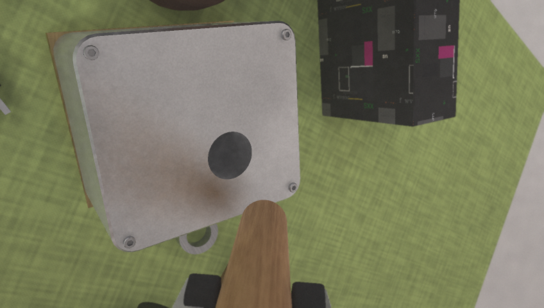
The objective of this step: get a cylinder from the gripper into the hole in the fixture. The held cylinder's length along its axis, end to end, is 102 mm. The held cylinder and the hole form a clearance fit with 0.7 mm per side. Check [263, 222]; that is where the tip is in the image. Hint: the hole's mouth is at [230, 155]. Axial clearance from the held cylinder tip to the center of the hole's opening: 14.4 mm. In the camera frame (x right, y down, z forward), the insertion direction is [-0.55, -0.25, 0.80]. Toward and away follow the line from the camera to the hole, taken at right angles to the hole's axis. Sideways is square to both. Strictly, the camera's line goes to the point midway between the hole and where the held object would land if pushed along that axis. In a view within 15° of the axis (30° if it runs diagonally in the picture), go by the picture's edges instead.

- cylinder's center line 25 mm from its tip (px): [261, 247]
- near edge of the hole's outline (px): [212, 143]
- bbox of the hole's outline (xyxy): [207, 131, 251, 179]
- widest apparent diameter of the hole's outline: 49 px
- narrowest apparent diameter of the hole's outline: 42 px
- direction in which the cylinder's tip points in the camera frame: [0.01, -0.17, 0.99]
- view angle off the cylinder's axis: 20°
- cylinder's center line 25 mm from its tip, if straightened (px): [301, 249]
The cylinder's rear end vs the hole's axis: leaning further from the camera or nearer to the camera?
nearer
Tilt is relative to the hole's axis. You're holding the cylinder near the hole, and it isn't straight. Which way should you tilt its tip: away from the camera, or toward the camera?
toward
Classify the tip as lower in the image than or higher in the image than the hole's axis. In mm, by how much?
lower, 15.1 mm
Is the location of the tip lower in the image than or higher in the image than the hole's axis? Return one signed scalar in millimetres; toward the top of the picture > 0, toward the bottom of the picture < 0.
-15.1
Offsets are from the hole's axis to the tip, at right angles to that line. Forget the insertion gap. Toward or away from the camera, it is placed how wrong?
Too far away from the camera
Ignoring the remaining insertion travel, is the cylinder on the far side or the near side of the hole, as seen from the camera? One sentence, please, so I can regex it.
It is on the far side.
